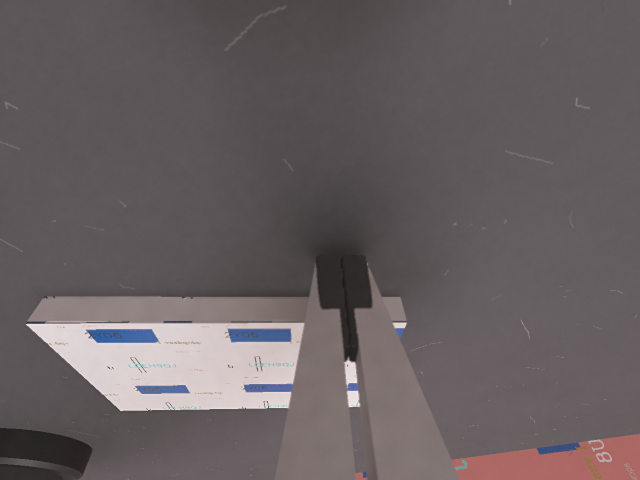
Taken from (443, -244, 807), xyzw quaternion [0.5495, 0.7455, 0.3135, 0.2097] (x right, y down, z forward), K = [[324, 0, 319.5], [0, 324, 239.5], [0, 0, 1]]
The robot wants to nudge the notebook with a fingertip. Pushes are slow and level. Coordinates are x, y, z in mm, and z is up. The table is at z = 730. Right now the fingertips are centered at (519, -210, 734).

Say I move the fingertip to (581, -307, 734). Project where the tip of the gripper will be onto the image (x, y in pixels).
(53, 320)

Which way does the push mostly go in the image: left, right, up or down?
left

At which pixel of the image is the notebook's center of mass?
(239, 362)

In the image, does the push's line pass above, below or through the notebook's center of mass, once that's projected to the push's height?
Above it

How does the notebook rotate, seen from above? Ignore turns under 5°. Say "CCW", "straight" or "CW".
CCW
